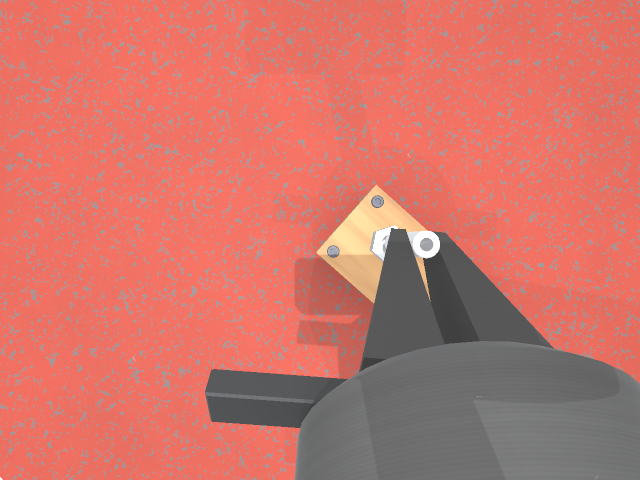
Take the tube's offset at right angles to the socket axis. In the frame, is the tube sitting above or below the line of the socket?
Above
